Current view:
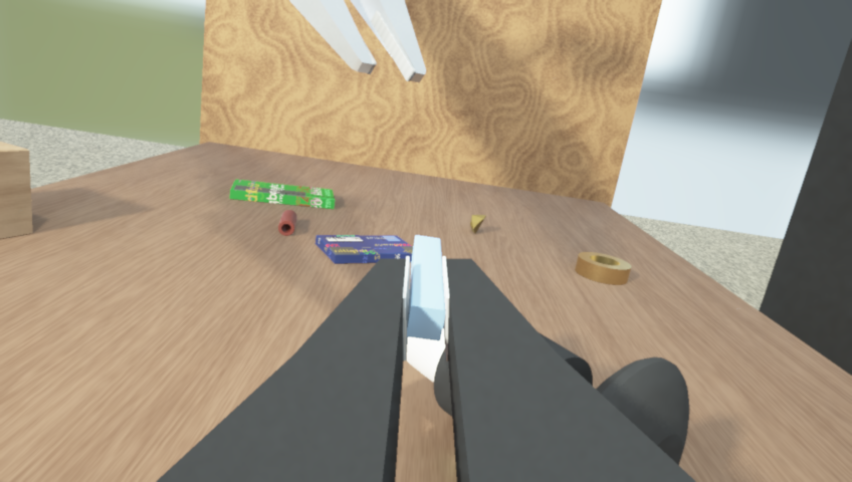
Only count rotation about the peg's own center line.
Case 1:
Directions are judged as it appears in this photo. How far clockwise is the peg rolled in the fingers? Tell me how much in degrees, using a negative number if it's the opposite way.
9
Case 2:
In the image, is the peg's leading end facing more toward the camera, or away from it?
away
